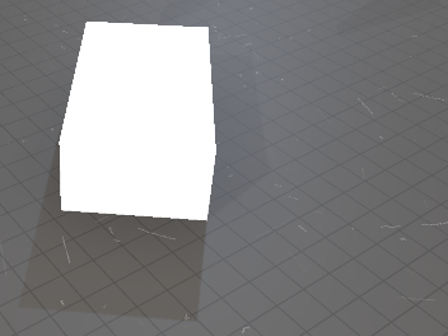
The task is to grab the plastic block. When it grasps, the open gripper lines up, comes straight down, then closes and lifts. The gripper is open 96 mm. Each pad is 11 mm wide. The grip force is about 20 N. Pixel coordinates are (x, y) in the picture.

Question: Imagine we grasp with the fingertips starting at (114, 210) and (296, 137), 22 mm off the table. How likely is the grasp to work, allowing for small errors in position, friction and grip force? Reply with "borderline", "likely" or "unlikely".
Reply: unlikely
